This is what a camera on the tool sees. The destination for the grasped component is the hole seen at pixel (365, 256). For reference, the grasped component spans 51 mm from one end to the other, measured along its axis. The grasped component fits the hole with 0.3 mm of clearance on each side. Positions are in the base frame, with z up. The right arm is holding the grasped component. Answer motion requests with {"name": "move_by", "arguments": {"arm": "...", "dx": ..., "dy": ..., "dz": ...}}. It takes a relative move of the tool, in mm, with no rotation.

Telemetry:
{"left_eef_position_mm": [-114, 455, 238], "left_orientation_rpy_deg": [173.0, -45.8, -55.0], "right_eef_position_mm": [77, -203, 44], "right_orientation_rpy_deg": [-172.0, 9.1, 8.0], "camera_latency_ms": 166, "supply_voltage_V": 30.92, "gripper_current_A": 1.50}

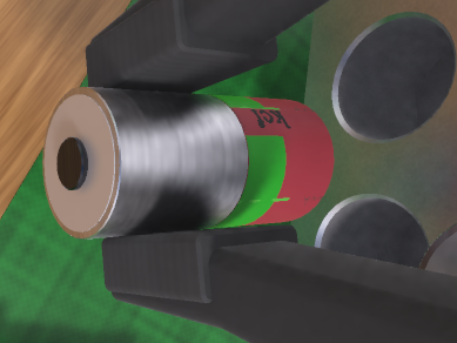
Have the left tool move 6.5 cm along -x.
{"name": "move_by", "arguments": {"arm": "left", "dx": -65, "dy": 0, "dz": 0}}
